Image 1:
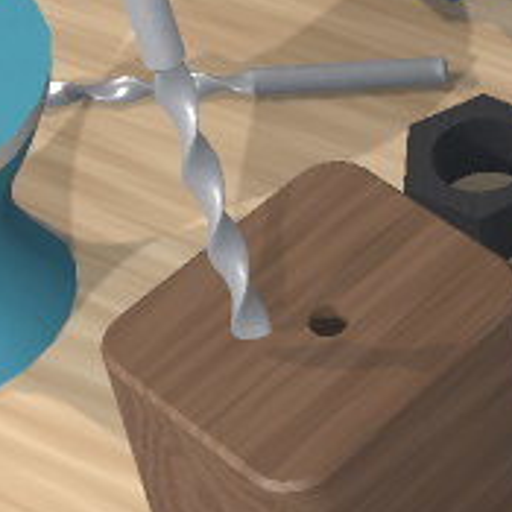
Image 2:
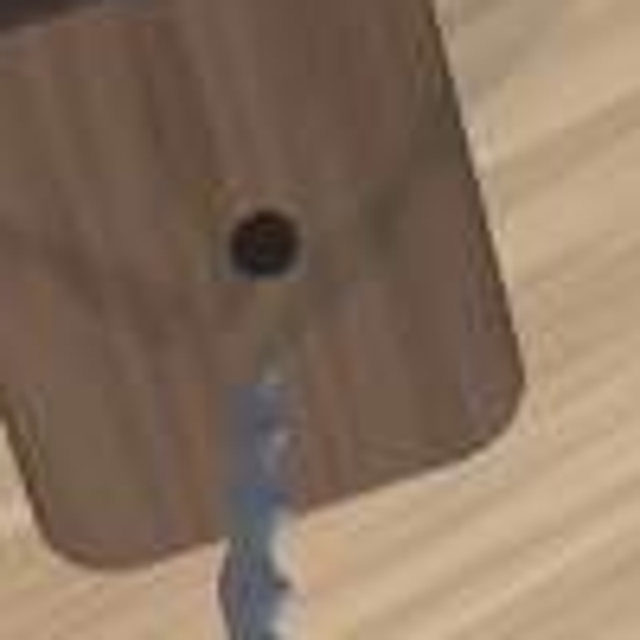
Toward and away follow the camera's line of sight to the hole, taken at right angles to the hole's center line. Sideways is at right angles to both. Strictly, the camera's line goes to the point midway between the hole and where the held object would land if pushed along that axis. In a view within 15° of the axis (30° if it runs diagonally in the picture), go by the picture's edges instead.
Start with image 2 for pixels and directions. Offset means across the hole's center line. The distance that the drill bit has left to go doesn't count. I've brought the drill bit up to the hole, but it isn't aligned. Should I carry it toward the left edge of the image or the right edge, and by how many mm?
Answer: The right edge, 4 mm
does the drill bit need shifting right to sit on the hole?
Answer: yes
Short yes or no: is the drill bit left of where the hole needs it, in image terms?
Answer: Yes
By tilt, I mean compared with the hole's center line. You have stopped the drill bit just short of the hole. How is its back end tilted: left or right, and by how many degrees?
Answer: Left, 10°
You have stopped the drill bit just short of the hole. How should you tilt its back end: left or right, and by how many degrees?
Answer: Right, 10°
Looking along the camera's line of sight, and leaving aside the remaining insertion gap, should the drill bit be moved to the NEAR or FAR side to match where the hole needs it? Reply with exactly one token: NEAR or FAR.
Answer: NEAR
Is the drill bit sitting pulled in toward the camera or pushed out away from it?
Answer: Pushed out away from the camera, 6 mm.
